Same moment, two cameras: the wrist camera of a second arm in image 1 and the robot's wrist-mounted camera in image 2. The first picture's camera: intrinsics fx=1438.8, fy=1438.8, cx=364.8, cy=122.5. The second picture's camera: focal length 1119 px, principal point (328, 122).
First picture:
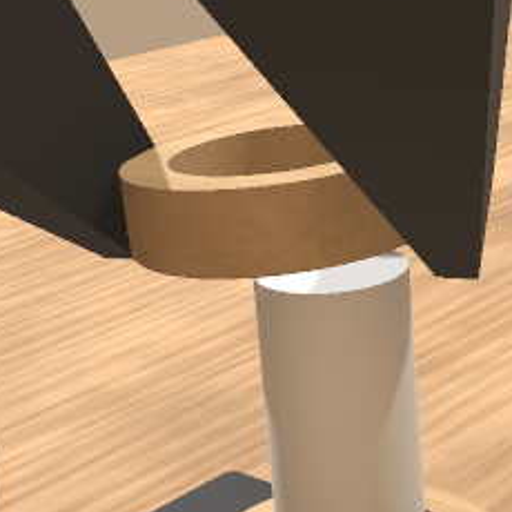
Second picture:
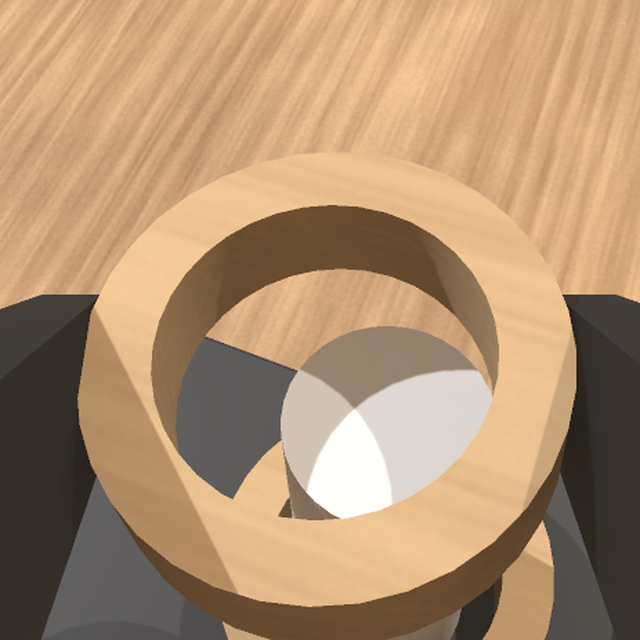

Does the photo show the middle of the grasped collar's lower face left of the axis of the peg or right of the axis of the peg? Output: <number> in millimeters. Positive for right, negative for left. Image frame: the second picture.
-6
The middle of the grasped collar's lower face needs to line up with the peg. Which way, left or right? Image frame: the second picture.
Right
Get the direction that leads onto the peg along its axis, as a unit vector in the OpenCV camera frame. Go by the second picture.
[0.03, 0.63, 0.77]
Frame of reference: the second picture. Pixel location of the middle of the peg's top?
(389, 422)
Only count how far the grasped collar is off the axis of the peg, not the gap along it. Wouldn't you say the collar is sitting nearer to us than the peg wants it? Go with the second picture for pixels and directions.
Yes
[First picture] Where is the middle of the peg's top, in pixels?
(331, 267)
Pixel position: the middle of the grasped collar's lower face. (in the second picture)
(333, 405)
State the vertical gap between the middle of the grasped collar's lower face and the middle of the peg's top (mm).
6
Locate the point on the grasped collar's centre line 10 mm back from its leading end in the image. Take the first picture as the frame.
(280, 166)
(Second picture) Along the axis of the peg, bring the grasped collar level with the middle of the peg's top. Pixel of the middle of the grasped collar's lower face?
(335, 429)
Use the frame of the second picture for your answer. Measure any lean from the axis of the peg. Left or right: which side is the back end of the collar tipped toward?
Left
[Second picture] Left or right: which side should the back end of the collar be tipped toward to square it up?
Right
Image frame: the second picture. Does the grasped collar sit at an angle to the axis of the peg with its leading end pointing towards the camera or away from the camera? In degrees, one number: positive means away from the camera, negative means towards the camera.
0
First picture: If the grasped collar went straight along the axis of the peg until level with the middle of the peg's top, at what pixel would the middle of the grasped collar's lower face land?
(292, 268)
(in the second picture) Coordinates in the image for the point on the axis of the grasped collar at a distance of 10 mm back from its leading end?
(325, 361)
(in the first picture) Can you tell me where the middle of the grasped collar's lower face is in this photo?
(289, 229)
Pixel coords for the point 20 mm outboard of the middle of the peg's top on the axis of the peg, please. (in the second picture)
(392, 335)
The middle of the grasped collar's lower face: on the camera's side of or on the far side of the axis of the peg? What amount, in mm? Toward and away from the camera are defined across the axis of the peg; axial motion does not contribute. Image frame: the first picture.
1 mm to the far side
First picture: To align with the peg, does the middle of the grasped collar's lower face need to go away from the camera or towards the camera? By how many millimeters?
1 mm towards
